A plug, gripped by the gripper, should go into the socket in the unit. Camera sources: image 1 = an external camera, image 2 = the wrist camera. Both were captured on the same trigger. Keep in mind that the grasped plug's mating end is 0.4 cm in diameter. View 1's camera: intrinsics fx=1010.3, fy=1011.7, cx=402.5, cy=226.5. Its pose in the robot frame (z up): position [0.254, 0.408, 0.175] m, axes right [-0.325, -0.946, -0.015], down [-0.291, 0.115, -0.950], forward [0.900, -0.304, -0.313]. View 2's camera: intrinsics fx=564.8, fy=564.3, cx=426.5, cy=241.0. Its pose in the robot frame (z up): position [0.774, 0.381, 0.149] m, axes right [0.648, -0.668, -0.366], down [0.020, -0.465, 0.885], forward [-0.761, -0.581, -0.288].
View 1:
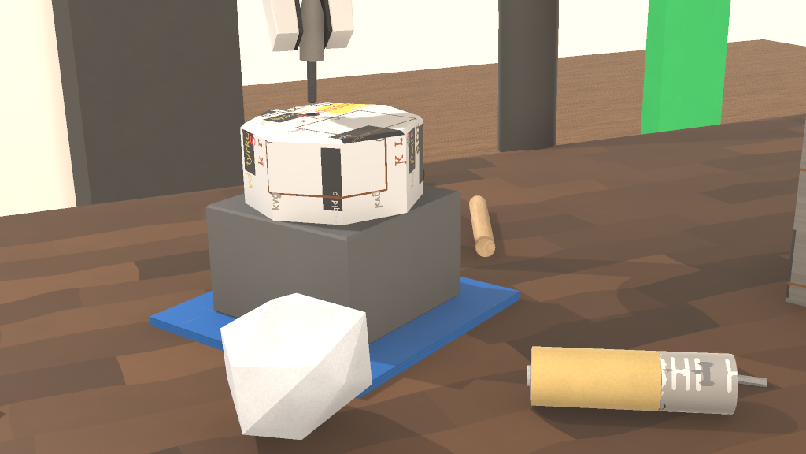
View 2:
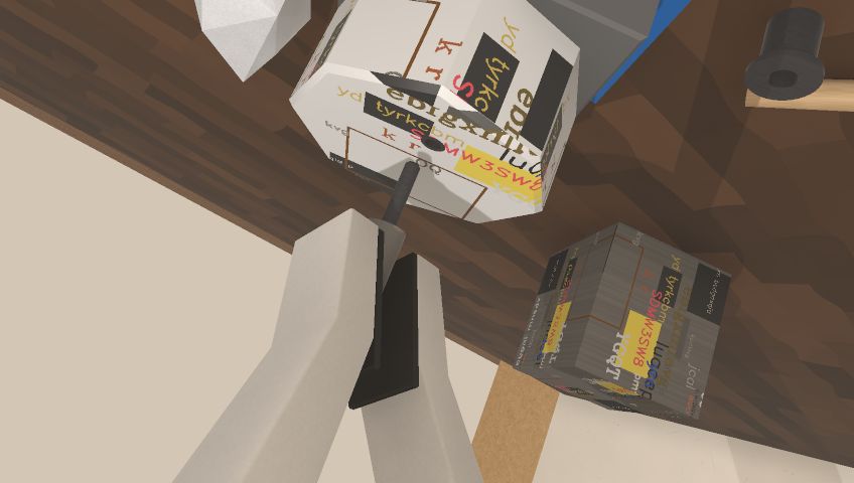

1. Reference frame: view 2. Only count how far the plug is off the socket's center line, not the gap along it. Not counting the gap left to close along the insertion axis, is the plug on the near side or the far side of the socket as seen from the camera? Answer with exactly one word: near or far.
far
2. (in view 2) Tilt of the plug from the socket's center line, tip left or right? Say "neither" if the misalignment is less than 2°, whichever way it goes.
neither
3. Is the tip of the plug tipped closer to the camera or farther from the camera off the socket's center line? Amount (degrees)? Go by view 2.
closer, 2°
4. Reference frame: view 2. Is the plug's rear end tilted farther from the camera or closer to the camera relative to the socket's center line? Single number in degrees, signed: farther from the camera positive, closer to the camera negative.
2
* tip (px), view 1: (312, 102)
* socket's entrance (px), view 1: (311, 114)
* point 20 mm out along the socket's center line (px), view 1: (309, 67)
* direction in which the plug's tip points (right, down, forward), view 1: [-0.02, 0.95, 0.32]
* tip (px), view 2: (413, 164)
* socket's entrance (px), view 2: (433, 144)
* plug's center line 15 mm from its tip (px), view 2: (391, 216)
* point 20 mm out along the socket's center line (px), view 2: (402, 213)
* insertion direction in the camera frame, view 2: [0.37, -0.88, 0.29]
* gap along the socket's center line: 0.006 m
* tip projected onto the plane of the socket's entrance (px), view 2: (422, 144)
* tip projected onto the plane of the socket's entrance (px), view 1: (312, 116)
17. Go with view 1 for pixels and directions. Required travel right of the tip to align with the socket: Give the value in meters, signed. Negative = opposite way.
0.000
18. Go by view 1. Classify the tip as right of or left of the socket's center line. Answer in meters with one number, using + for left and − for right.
0.000
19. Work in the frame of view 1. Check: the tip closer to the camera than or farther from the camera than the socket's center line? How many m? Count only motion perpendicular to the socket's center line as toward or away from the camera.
closer, 0.004 m
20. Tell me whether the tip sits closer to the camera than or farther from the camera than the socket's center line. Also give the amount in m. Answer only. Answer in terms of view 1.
closer, 0.004 m
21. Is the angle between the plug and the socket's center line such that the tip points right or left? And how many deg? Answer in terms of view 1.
left, 2°
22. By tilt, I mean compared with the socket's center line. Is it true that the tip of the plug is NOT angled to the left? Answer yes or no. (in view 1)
no
